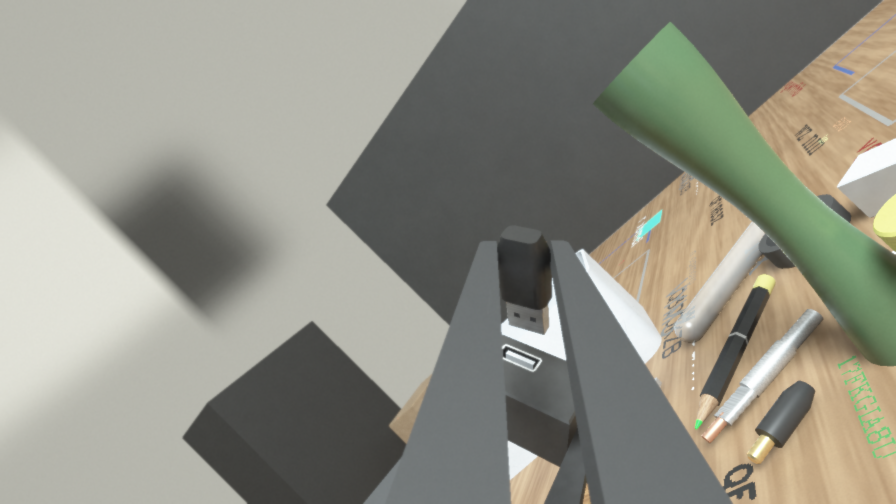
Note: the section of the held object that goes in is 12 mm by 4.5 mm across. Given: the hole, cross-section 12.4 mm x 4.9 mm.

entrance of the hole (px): (519, 357)
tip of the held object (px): (529, 325)
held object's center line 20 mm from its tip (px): (524, 276)
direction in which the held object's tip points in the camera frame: [0.15, 0.79, 0.59]
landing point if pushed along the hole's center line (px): (528, 349)

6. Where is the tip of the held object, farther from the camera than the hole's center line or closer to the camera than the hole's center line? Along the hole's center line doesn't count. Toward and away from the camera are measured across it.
farther

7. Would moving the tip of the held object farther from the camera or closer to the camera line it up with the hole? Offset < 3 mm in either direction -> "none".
closer

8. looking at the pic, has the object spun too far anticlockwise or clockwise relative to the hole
anticlockwise

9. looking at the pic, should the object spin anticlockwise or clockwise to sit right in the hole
clockwise

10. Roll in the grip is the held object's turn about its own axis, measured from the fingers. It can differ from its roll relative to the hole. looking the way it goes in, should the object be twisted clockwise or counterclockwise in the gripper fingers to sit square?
counterclockwise

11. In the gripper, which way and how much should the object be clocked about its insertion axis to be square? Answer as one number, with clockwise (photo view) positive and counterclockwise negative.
-28°

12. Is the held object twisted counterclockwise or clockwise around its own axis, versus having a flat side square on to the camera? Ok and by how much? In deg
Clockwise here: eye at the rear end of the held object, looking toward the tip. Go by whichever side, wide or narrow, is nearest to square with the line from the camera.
27° clockwise

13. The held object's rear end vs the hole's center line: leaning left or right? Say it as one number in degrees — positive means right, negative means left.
-4

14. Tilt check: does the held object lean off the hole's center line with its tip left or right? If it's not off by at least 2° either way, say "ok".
right

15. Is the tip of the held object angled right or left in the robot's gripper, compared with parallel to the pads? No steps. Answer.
right
